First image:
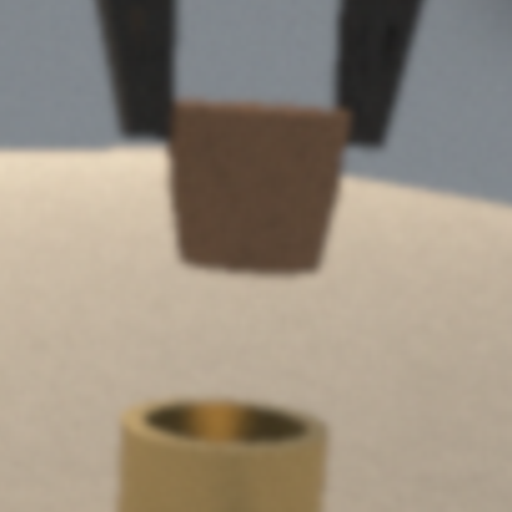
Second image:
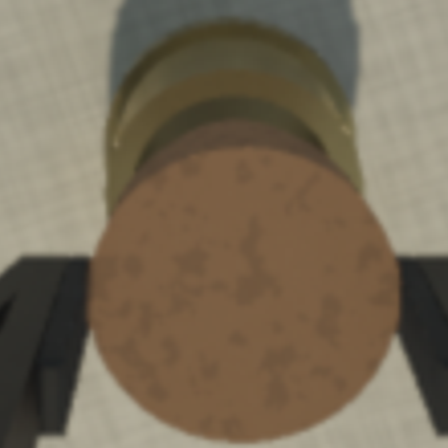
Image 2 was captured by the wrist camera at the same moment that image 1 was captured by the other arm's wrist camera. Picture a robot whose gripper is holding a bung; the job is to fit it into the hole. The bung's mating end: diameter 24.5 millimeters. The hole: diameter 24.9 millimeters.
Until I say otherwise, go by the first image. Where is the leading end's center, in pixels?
(249, 263)
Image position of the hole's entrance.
(225, 422)
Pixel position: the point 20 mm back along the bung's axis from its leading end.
(256, 122)
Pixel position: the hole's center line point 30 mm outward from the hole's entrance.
(237, 220)
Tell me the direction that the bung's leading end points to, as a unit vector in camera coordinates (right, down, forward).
[-0.03, 0.95, 0.31]
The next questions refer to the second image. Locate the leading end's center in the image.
(236, 218)
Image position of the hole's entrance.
(234, 196)
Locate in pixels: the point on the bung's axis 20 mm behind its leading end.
(242, 290)
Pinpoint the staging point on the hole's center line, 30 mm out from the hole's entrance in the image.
(241, 284)
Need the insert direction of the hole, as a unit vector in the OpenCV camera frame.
[0.00, -0.22, 0.97]
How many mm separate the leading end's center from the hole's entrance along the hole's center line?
24.4 mm
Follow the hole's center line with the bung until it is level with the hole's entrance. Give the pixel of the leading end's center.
(231, 157)
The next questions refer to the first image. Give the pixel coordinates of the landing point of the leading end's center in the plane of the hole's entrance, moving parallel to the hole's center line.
(238, 431)
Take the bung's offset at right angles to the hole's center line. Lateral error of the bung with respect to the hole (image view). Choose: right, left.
Right
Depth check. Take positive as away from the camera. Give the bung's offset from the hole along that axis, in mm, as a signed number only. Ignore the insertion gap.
-4.5
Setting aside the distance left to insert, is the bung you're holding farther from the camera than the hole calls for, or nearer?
Nearer
